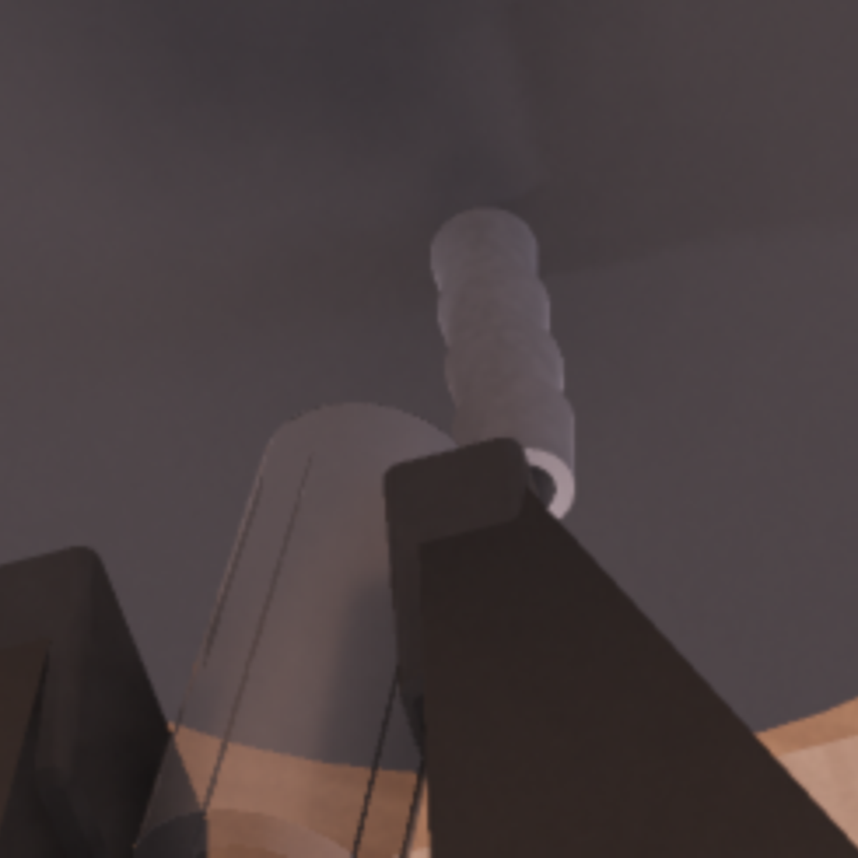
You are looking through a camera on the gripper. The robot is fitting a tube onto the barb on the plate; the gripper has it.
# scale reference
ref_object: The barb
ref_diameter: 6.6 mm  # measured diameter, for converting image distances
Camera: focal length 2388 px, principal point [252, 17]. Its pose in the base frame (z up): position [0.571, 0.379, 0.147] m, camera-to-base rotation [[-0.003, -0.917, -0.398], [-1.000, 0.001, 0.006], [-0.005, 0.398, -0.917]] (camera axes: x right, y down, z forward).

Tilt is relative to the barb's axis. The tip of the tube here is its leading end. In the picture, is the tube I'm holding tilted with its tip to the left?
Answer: No
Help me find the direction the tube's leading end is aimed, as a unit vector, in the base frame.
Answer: [0.17, -0.23, -0.96]
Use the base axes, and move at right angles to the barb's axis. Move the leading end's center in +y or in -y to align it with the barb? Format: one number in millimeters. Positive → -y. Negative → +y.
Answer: 7.9
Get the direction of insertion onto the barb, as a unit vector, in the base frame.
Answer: [0.00, 0.00, -1.00]
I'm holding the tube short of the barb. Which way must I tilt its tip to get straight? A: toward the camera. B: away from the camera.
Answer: B
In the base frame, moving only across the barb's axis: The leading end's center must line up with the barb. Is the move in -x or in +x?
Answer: -x
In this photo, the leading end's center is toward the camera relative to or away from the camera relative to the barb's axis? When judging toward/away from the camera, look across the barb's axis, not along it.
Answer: toward
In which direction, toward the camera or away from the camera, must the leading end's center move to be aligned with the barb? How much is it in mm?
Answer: away, 2.5 mm
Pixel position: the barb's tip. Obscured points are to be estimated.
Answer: [524, 490]
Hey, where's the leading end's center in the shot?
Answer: [373, 484]
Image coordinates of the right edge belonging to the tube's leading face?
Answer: [485, 491]
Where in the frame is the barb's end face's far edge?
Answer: [528, 531]
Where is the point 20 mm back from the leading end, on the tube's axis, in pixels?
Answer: [287, 800]
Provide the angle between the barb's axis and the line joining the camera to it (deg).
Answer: 35°
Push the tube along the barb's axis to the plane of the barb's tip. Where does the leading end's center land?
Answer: [371, 466]
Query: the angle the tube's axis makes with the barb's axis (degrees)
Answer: 16°
